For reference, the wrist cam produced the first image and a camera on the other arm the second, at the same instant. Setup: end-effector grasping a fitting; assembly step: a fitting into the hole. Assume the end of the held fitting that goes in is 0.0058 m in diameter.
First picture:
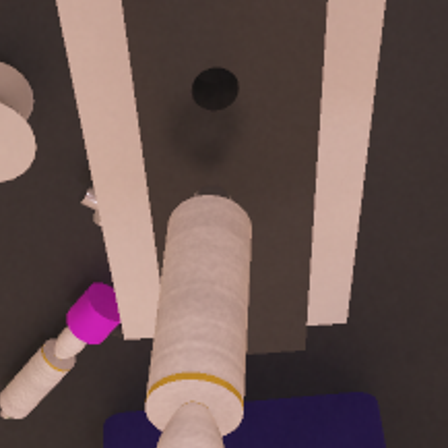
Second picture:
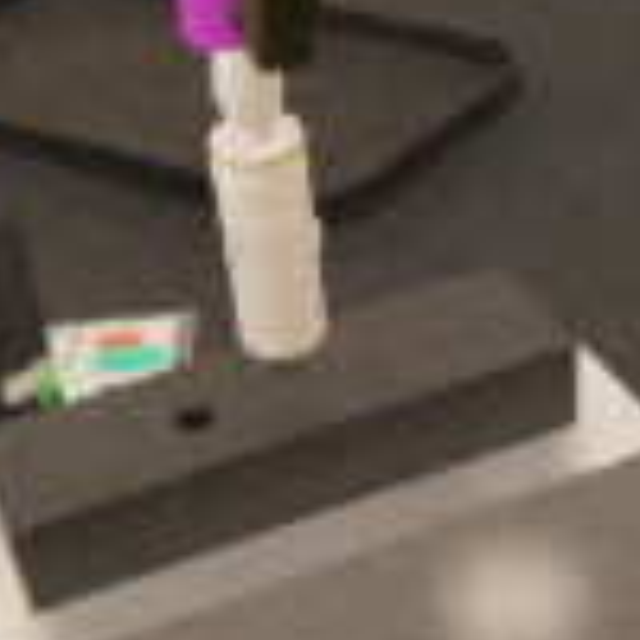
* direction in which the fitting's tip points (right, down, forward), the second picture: [0.04, 0.66, 0.75]
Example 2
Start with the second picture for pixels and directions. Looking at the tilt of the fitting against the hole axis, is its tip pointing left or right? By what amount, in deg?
1 deg right
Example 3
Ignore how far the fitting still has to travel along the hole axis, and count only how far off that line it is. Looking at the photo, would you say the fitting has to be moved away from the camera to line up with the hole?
No
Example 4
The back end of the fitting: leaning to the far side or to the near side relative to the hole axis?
near side
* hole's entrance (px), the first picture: (215, 89)
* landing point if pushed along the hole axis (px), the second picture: (292, 393)
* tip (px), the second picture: (288, 364)
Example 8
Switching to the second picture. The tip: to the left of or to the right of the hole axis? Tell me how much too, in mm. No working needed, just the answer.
15 mm right
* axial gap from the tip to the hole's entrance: 5 mm
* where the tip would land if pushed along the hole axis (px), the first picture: (210, 177)
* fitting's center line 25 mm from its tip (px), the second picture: (268, 227)
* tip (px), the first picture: (212, 200)
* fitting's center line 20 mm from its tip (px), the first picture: (203, 296)
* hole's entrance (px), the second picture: (195, 419)
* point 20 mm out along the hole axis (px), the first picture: (222, 186)
